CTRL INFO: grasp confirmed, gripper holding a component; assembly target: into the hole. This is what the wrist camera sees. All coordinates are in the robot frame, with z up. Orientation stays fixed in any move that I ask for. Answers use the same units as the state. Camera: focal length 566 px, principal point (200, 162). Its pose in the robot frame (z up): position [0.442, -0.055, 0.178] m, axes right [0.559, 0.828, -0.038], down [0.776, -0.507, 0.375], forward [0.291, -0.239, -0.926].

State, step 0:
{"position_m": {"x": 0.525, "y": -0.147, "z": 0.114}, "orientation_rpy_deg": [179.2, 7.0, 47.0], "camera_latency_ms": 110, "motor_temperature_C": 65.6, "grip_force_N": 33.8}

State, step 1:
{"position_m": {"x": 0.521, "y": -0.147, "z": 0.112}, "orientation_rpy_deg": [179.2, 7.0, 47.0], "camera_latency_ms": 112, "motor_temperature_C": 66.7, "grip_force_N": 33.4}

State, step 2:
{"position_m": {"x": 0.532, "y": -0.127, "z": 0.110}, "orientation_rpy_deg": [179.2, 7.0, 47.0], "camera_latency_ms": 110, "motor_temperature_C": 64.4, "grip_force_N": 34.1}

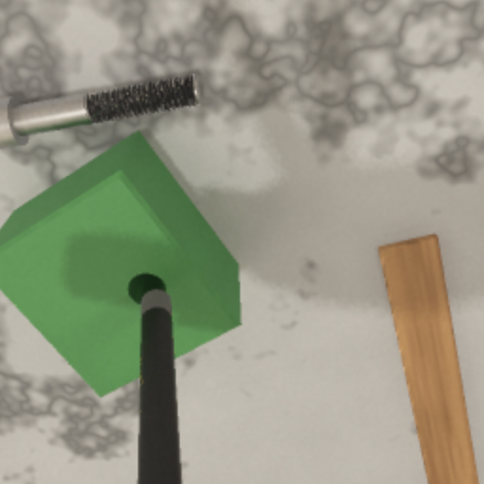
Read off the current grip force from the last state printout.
34.1 N
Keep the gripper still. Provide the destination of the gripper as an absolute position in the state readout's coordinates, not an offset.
{"x": 0.532, "y": -0.127, "z": 0.110}
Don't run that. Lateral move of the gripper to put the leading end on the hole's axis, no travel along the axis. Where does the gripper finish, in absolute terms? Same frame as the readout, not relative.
{"x": 0.530, "y": -0.130, "z": 0.110}
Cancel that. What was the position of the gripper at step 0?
{"x": 0.525, "y": -0.147, "z": 0.114}
